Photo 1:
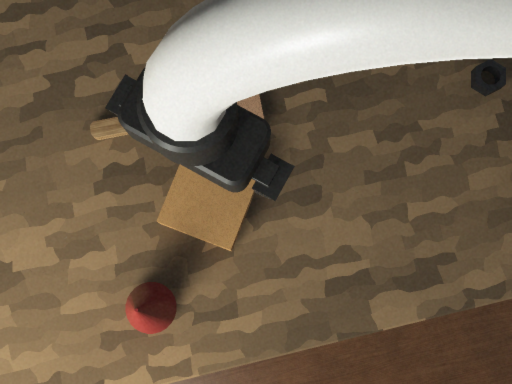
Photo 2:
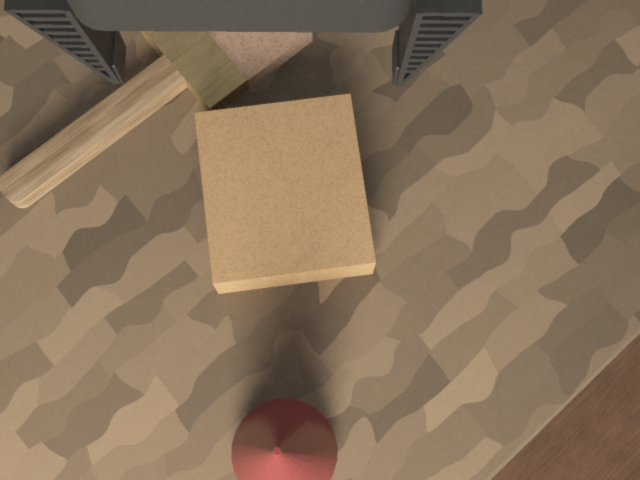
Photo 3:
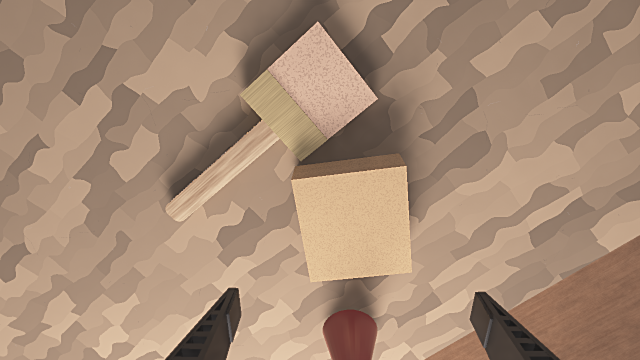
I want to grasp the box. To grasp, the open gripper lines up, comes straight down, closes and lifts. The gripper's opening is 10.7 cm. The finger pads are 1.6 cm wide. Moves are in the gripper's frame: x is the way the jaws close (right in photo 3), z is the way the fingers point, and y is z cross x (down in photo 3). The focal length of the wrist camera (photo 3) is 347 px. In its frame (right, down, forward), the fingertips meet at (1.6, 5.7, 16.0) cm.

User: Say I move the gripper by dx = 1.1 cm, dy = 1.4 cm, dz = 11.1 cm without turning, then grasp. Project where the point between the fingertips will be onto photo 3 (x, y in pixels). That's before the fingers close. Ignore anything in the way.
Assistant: (359, 215)

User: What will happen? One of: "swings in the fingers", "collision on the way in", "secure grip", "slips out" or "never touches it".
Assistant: secure grip
